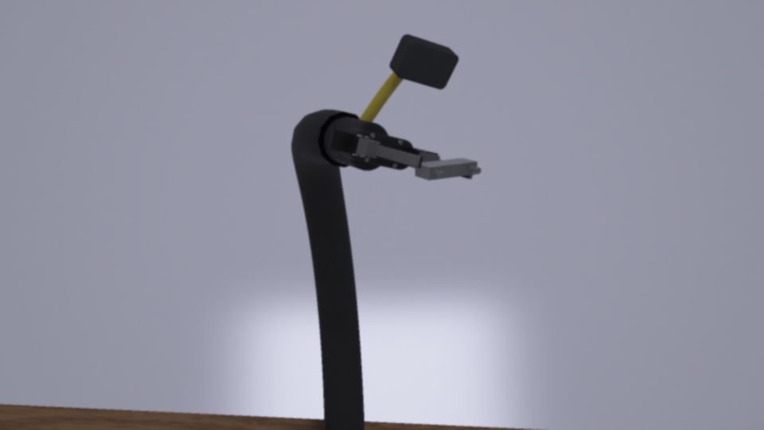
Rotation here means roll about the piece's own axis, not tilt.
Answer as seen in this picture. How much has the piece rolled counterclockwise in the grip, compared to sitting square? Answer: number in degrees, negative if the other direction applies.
16
